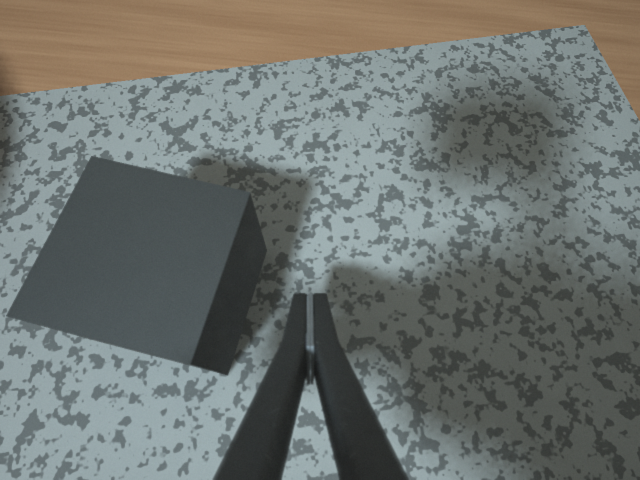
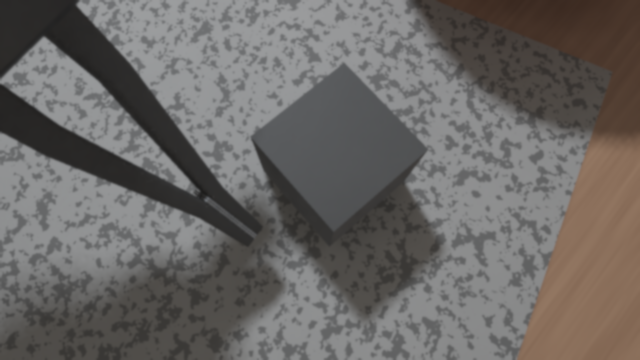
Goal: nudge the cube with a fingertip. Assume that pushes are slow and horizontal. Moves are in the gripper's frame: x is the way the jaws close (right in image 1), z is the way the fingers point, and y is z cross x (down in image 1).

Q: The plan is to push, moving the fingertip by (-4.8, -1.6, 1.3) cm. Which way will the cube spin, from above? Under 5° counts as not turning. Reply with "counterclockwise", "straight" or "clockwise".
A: counterclockwise
